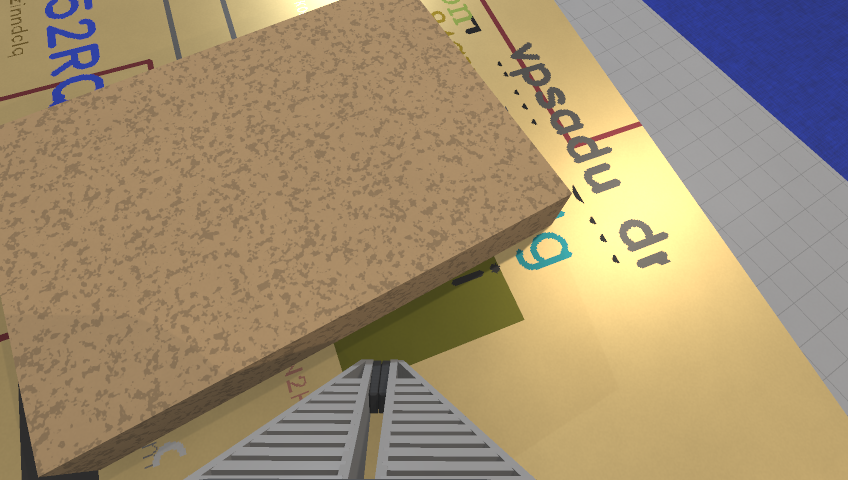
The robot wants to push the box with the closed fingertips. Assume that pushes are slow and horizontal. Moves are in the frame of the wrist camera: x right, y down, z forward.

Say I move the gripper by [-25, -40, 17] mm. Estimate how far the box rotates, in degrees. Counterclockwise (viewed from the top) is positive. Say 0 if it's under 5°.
0

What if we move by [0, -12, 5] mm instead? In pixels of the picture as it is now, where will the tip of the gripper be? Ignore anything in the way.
[383, 326]

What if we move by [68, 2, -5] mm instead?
[621, 382]

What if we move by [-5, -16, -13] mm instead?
[360, 324]

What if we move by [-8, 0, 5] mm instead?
[358, 364]

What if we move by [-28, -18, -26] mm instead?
[254, 324]
